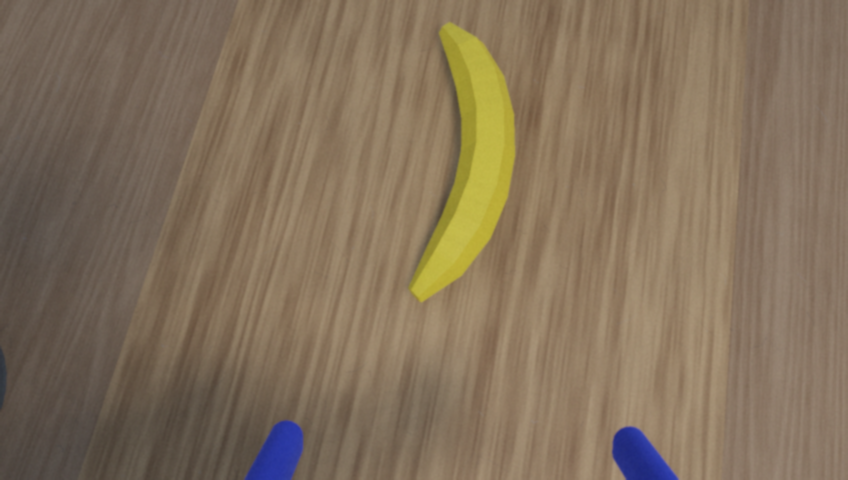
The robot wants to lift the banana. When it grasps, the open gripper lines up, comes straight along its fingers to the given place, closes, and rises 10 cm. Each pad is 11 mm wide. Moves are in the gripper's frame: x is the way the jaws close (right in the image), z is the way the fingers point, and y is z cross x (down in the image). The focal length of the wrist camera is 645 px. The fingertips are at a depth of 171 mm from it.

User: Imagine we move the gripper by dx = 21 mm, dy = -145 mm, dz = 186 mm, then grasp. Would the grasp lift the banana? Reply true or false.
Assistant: false
